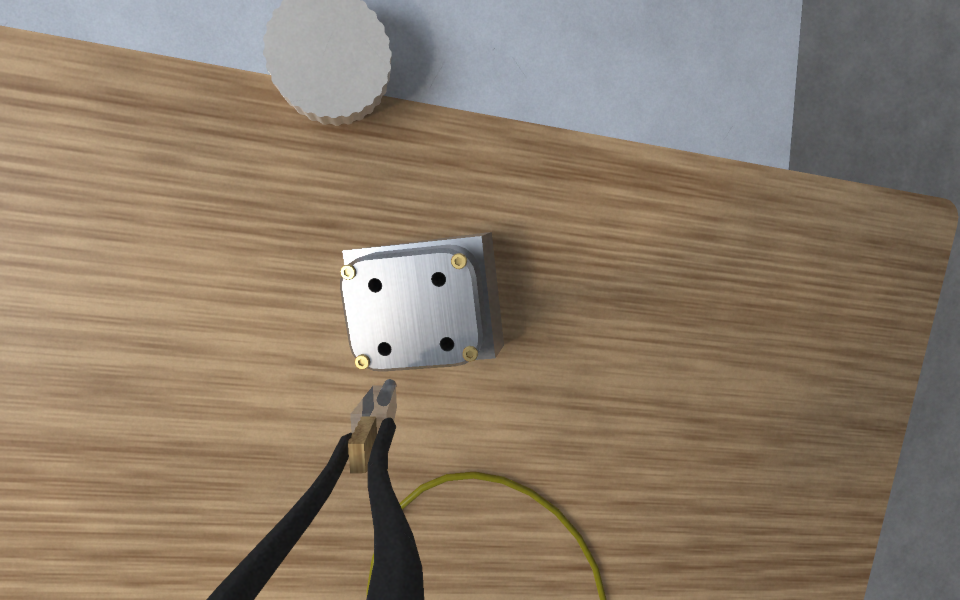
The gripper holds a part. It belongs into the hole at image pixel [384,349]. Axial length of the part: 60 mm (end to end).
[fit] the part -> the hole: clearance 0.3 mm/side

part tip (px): (390, 385)
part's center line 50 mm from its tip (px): (364, 442)
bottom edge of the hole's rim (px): (384, 355)
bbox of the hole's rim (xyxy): [377, 342, 391, 355]
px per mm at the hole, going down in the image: 2.4
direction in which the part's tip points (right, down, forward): [0.00, -0.19, 0.98]
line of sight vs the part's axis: 22°
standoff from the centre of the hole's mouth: 12 mm
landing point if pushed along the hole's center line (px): (398, 374)
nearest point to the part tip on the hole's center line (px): (375, 357)
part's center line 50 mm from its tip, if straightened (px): (342, 442)
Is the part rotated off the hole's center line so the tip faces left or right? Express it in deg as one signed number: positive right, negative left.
-8
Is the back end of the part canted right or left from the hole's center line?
right
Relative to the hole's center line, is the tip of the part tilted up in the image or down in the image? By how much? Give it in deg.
0°
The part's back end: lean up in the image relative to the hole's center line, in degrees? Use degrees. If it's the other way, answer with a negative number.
0
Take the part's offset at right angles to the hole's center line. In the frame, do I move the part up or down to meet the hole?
up
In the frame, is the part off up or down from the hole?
down
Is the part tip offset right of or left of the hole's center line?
right
